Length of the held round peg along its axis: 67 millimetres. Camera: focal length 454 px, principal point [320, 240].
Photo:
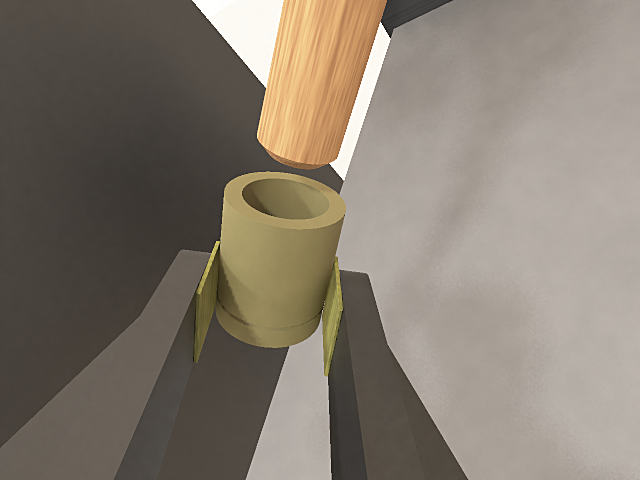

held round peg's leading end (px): [295, 154]
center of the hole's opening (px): [286, 197]
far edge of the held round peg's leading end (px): [297, 143]
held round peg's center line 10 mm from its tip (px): [312, 88]
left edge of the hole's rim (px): [242, 190]
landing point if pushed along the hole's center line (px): [288, 202]
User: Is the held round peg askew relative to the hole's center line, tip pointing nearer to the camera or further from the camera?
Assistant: further
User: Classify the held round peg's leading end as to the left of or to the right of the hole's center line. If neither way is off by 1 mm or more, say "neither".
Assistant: neither
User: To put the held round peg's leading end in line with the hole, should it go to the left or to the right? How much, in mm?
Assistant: left, 0.4 mm
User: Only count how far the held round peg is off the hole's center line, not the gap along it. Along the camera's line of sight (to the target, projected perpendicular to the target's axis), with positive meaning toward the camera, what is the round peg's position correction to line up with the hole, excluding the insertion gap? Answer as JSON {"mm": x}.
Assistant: {"mm": -1.6}
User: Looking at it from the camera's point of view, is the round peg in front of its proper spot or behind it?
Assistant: front
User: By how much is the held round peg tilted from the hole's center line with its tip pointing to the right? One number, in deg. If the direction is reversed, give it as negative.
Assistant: -5
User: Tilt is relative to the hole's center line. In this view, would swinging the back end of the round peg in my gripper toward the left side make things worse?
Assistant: No
